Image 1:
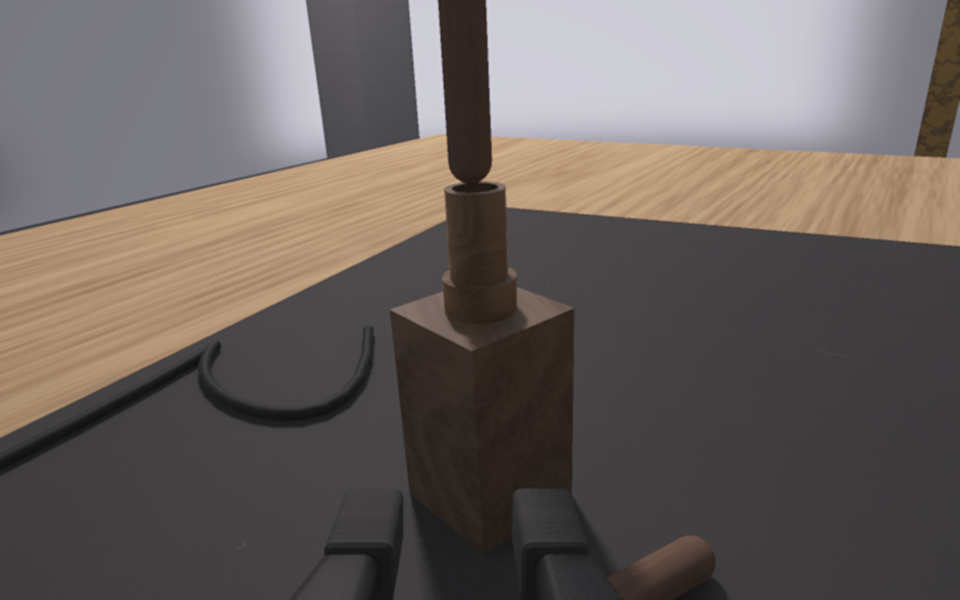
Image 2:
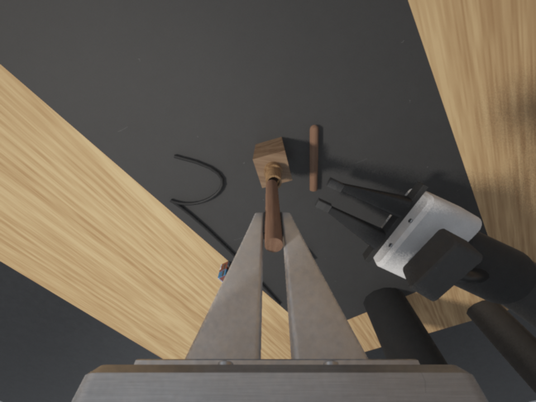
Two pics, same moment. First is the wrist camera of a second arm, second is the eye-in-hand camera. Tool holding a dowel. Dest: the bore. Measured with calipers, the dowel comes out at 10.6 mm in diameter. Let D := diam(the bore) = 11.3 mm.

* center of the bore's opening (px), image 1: (474, 187)
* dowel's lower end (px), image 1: (471, 183)
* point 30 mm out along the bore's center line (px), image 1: (468, 52)
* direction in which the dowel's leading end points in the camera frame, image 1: [0.04, 0.92, 0.38]
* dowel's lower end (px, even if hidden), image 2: (271, 183)
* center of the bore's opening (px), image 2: (273, 182)
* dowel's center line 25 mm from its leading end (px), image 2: (272, 195)
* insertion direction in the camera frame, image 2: [0.00, -0.49, 0.87]
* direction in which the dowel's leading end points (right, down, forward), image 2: [0.00, -0.49, 0.87]
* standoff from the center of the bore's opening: 0.7 mm
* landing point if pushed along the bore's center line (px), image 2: (271, 182)
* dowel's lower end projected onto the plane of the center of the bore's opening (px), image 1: (471, 186)
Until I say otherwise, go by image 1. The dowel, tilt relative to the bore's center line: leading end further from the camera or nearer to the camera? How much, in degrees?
0.0°
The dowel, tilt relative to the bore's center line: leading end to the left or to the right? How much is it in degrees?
0.0°
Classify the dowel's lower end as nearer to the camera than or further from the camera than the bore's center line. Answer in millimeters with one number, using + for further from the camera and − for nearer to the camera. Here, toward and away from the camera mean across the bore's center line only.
+1.7
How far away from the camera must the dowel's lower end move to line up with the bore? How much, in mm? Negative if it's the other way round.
-1.7
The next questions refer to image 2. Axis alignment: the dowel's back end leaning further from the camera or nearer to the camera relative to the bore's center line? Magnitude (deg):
0.0°
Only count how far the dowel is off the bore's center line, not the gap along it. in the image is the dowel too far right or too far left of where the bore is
too far left
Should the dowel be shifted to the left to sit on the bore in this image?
No
